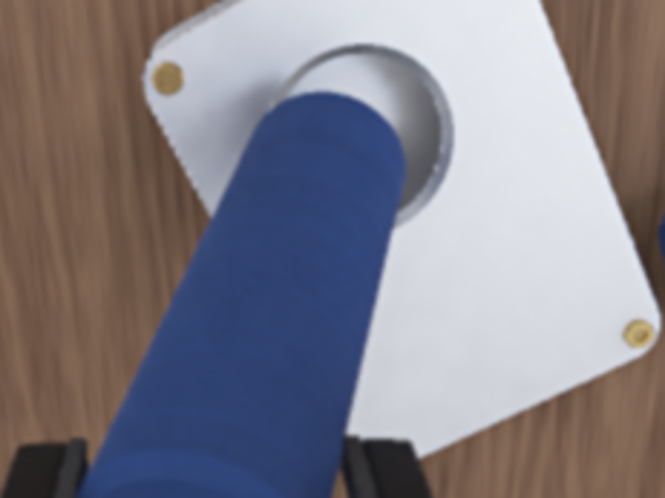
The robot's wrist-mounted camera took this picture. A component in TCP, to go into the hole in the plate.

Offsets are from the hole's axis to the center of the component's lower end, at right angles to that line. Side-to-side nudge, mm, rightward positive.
7.4 mm
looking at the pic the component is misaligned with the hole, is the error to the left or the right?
to the left
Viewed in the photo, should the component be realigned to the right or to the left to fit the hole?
Right
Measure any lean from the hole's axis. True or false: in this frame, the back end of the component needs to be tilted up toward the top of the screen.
True
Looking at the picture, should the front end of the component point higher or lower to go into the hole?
lower
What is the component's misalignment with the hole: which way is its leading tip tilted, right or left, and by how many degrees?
Right, 14 degrees
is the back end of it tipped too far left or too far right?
left
